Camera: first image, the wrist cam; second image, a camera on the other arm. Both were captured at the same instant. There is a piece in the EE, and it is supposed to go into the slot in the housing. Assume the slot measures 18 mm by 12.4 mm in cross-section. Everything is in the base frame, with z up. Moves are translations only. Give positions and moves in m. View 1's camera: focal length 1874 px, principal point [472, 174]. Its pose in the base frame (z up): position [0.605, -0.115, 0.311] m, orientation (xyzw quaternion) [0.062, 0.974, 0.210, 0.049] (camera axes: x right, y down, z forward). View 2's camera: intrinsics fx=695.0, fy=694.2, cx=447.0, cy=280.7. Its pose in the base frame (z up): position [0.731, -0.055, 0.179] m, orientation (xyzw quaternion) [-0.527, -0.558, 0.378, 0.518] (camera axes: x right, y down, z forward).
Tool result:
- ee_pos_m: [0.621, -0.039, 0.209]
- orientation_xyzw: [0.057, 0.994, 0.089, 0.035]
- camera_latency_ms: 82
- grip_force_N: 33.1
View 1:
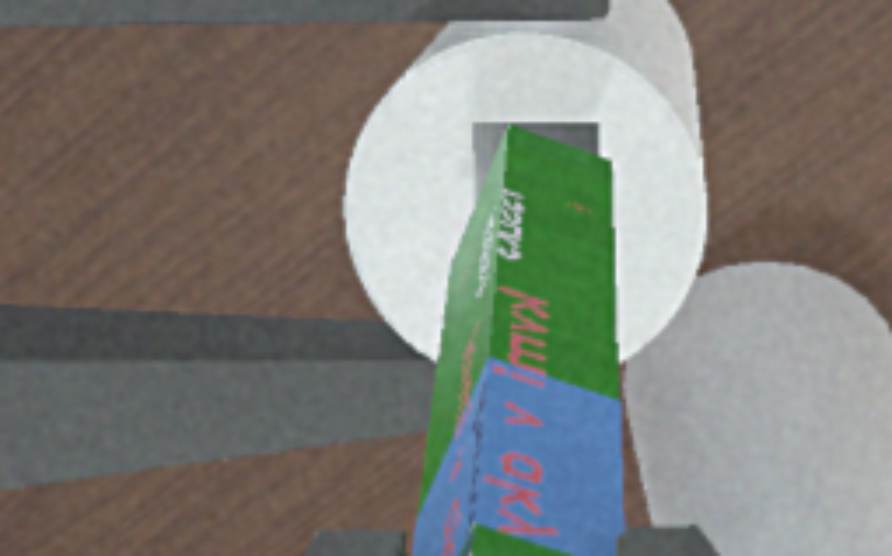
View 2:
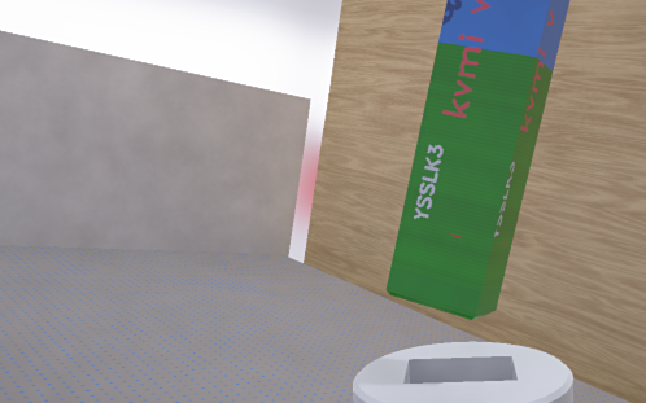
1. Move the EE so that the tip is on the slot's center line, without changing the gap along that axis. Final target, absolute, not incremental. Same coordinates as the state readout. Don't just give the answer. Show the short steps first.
Now at [0.621, -0.039, 0.209]
Move by [0.000, 0.003, 0.001]
x: 0.621 + 0.000 = 0.621
y: -0.039 + 0.003 = -0.036
z: 0.209 + 0.001 = 0.210
So: [0.621, -0.036, 0.210]
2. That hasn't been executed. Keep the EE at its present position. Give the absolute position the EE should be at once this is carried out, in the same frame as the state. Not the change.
[0.621, -0.039, 0.209]
